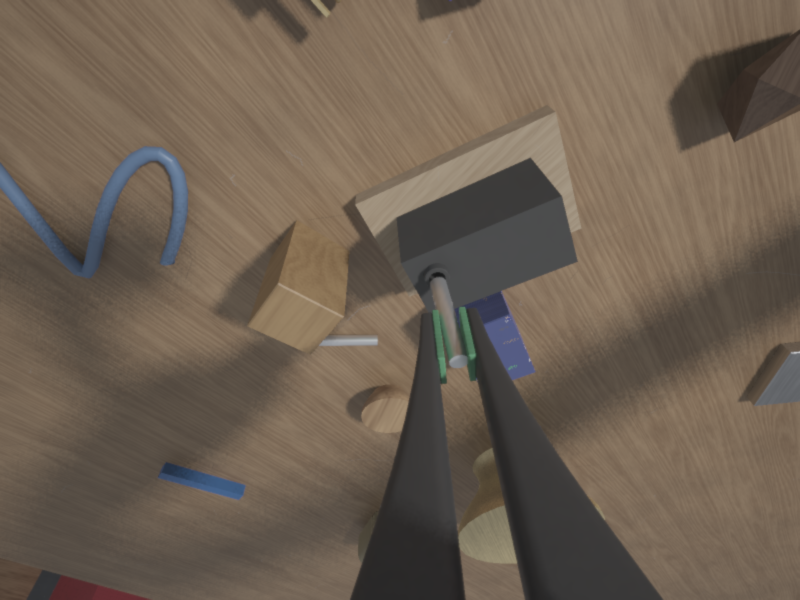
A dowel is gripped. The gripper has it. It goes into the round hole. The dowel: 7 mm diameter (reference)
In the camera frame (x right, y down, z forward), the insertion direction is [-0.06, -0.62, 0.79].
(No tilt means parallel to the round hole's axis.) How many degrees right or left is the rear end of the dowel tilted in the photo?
2° right.
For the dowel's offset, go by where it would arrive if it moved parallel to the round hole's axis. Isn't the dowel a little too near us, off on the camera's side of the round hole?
No
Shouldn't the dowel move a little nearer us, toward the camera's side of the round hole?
Yes
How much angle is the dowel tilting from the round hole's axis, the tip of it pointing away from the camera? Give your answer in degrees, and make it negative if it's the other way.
-4
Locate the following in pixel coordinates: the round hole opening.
x=437, y=279
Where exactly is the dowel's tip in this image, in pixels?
x=438, y=283
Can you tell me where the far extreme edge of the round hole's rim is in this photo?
x=438, y=285
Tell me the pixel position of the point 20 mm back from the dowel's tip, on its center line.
x=446, y=316
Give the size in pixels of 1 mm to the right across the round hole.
2.3
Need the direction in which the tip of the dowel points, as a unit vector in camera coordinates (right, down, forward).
[-0.11, -0.66, 0.74]
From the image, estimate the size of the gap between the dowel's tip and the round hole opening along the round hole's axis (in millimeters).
2
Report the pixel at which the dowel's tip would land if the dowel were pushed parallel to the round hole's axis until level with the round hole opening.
x=437, y=281
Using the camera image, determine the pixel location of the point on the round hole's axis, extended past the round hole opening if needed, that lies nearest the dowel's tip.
x=437, y=281
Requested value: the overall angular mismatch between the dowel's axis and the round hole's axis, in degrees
5
